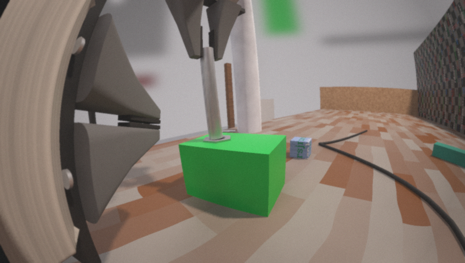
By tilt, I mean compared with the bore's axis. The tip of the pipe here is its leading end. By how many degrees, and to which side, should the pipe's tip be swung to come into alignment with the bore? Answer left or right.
3 degrees, left
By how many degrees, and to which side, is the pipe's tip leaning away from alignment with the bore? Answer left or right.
3 degrees, right
